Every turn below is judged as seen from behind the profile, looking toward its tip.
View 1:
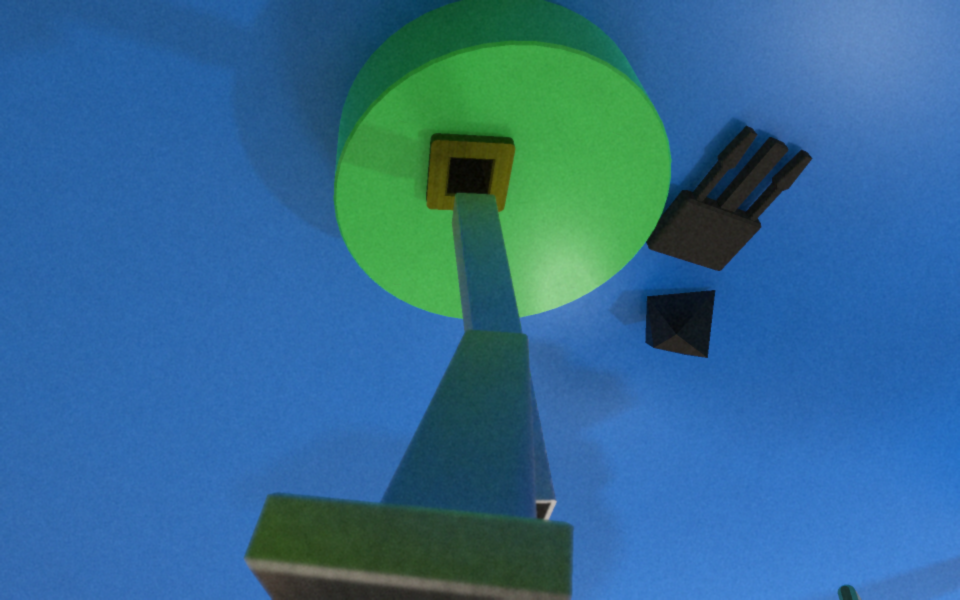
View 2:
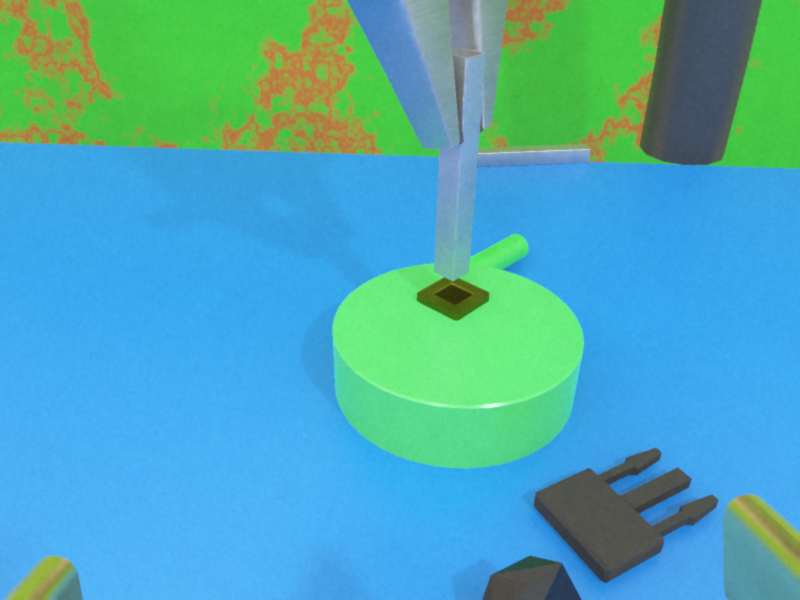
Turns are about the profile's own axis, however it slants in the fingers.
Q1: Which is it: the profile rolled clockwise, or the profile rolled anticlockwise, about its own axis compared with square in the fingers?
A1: clockwise
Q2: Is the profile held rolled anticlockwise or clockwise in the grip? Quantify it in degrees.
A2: clockwise, 9°
